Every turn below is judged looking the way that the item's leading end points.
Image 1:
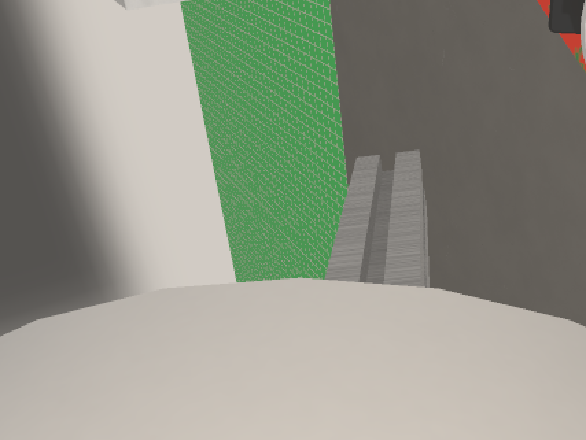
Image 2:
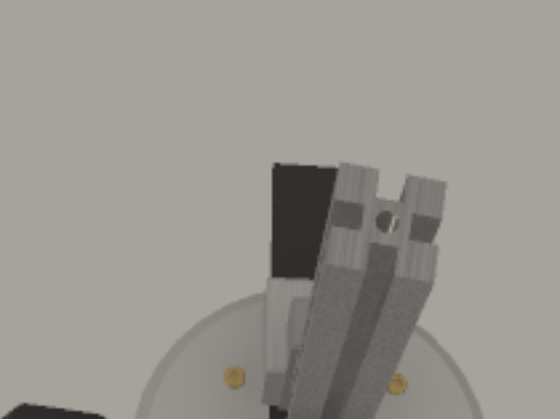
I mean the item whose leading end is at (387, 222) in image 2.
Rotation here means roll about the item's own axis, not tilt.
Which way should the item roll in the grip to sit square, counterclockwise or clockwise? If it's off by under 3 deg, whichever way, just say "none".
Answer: Clockwise
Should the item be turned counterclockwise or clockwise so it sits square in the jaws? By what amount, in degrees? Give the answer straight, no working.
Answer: Clockwise, 7.2 deg
